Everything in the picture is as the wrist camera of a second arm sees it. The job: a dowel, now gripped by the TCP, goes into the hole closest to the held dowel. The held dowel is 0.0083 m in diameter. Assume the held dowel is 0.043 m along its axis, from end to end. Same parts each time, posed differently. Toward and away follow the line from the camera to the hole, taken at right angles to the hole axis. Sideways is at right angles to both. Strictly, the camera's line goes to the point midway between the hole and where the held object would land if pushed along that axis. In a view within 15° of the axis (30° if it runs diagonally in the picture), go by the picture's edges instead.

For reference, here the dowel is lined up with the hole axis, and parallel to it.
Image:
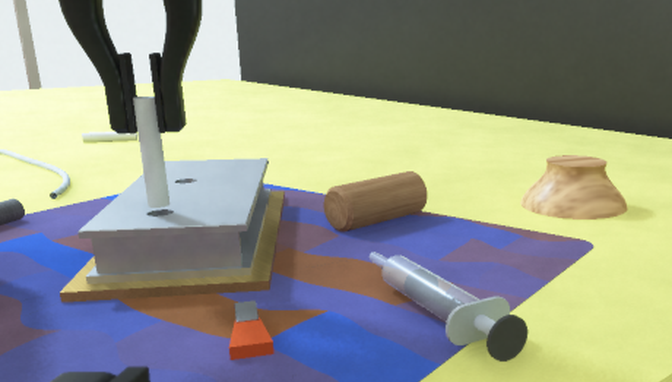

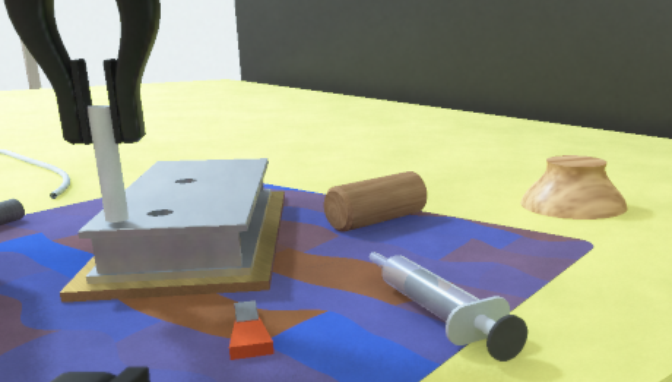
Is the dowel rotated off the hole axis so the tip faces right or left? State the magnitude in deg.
0°
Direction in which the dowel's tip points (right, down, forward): [0.00, 0.95, 0.33]
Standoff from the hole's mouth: 1.7 mm

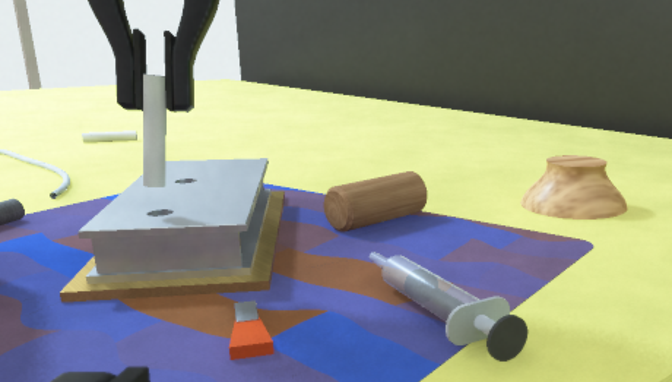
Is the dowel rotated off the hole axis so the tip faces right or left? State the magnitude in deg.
Left, 7°
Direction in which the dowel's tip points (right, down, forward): [-0.11, 0.96, 0.25]
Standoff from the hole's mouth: 11.8 mm

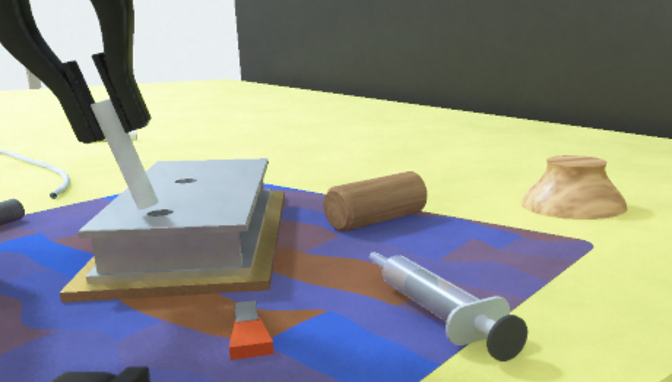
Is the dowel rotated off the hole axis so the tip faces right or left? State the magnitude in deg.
Right, 15°
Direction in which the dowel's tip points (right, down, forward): [0.25, 0.89, 0.38]
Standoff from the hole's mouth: 4.0 mm

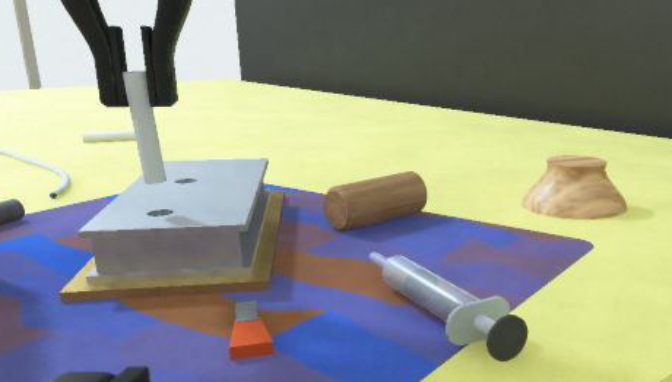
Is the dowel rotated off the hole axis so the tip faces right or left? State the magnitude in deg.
Right, 3°
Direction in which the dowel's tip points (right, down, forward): [0.06, 0.94, 0.33]
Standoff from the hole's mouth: 12.9 mm

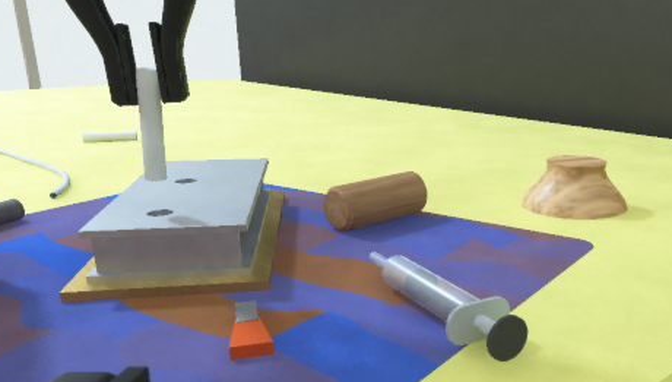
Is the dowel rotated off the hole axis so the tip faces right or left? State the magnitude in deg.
Left, 3°
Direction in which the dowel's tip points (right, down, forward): [-0.07, 0.93, 0.35]
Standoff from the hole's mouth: 14.0 mm

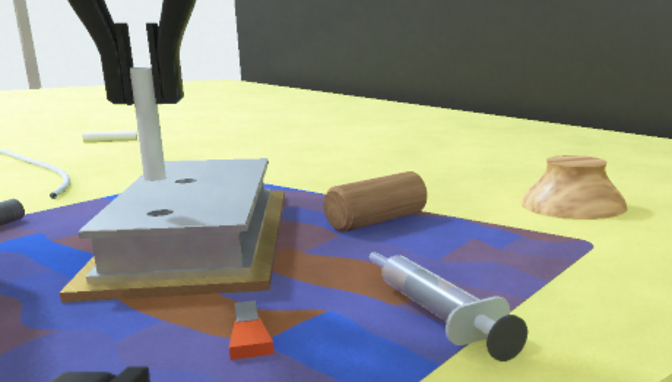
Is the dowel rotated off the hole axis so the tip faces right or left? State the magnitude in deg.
Left, 1°
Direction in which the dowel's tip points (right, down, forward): [-0.03, 0.94, 0.34]
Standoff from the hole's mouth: 14.1 mm

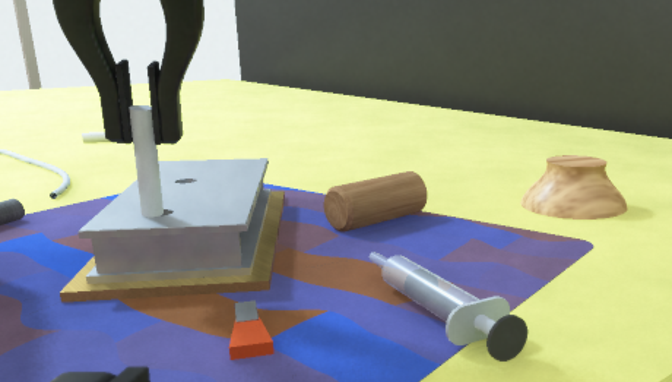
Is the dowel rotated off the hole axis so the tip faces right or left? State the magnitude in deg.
Left, 1°
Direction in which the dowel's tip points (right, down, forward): [-0.08, 0.90, 0.43]
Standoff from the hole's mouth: 0.7 mm
